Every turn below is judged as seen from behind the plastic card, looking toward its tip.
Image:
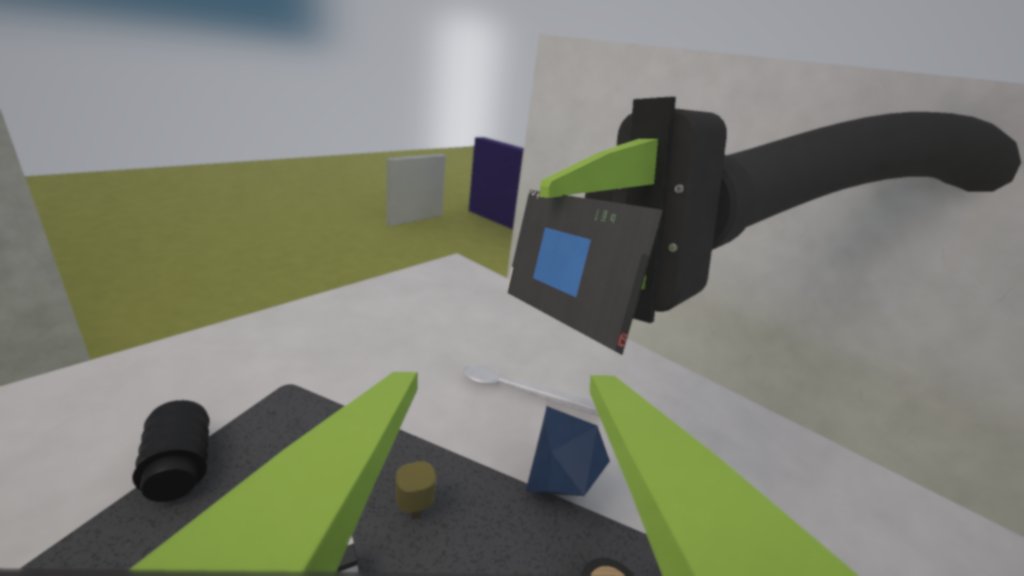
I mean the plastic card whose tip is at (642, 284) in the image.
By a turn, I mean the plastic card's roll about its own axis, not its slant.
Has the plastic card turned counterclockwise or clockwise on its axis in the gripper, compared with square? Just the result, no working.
counterclockwise
